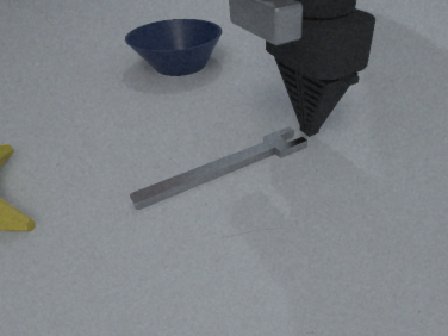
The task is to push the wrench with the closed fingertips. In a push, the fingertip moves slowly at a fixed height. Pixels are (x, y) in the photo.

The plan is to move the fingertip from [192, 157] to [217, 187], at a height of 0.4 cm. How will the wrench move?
It slides, and turns counterclockwise by about 30° (seen from above).
